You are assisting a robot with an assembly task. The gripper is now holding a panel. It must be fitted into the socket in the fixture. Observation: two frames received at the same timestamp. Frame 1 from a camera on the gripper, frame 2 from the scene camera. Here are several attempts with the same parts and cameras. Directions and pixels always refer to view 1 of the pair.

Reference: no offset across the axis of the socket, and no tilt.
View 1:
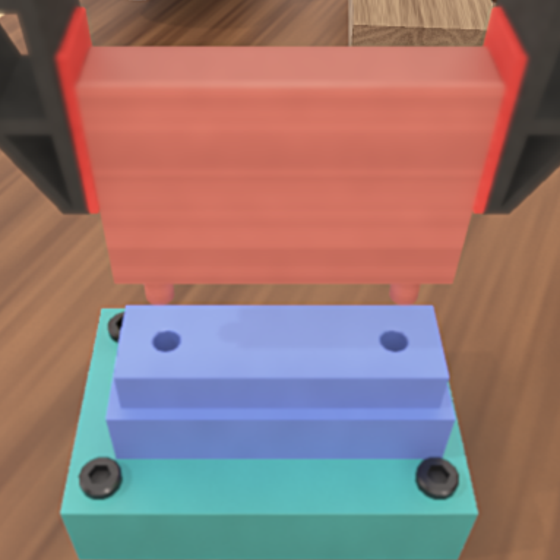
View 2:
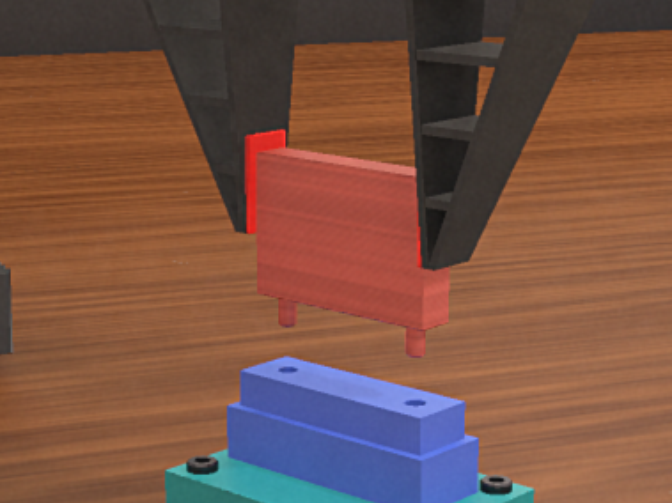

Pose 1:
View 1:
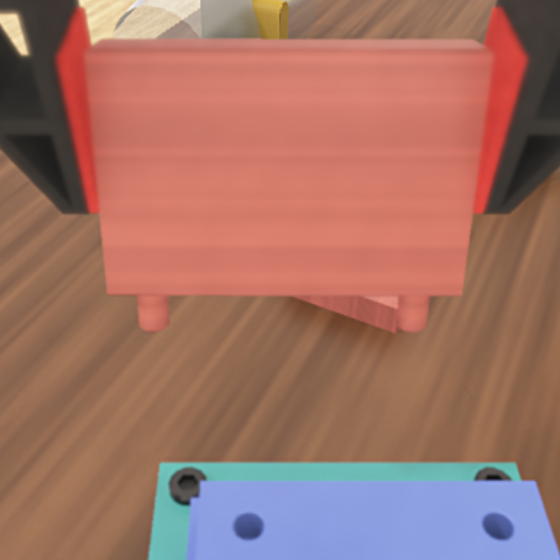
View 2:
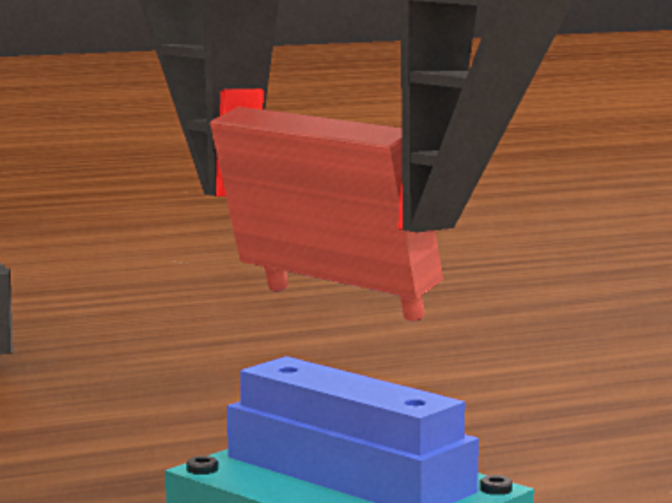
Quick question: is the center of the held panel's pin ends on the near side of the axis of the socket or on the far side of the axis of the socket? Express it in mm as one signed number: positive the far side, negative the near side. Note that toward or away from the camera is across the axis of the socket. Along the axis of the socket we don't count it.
13.9
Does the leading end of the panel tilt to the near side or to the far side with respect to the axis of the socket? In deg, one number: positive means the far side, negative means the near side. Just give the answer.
-15.2
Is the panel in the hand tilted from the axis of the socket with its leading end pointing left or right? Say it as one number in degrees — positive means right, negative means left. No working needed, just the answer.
2.2
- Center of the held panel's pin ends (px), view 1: (282, 327)
